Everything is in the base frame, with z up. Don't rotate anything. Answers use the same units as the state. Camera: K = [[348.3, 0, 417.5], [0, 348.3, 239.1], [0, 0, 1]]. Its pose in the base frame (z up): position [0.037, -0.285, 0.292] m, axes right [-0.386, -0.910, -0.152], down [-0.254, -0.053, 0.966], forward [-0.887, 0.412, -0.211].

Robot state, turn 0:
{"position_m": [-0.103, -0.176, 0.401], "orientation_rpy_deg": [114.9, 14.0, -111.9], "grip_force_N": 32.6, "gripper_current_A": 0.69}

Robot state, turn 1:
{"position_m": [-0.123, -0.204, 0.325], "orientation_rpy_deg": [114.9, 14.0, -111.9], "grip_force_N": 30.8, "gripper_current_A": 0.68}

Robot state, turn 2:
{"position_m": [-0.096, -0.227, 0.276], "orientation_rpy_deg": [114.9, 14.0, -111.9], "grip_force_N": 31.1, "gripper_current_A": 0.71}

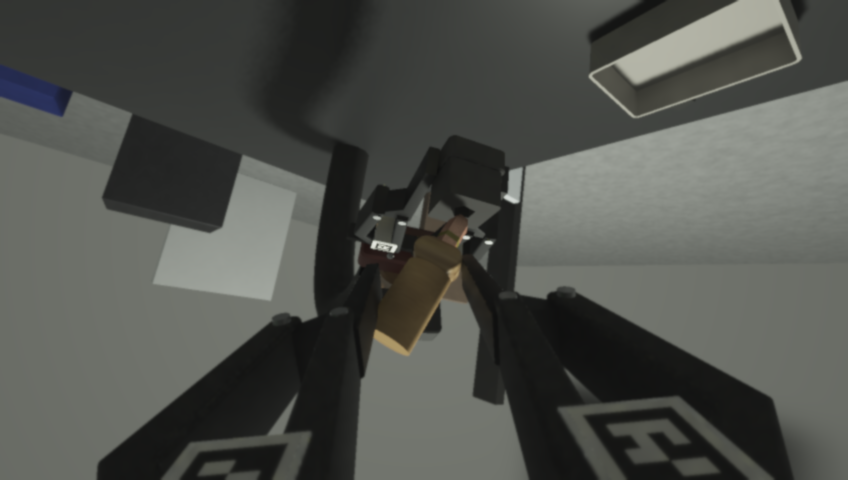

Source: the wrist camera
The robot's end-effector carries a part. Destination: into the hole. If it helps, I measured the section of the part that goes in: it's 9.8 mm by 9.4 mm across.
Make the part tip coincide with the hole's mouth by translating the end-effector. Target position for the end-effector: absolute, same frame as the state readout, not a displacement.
[-0.097, -0.227, 0.272]

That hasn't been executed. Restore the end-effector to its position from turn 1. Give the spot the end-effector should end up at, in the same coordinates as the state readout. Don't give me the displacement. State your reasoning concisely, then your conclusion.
Now at [-0.096, -0.227, 0.276]
Move by [-0.027, 0.023, 0.049]
x: -0.096 - 0.027 = -0.123
y: -0.227 + 0.023 = -0.204
z: 0.276 + 0.049 = 0.325
So: [-0.123, -0.204, 0.325]

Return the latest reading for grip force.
31.1 N

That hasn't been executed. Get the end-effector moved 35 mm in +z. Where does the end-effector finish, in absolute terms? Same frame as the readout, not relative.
[-0.096, -0.227, 0.311]
